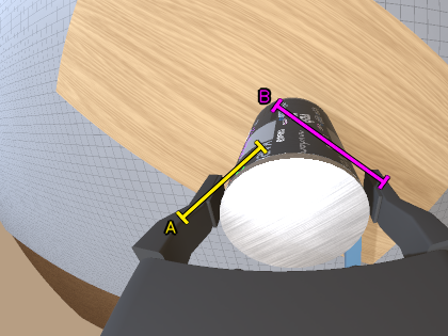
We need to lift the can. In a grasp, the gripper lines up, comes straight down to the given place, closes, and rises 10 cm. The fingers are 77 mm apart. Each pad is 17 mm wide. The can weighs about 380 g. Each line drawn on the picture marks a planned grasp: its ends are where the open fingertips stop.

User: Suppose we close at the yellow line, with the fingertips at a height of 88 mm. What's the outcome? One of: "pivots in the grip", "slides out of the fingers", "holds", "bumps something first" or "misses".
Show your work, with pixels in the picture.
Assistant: Open fingertips: [182, 217] and [260, 146]
Way in: a finger hits the can at [256, 165].
Answer: bumps something first
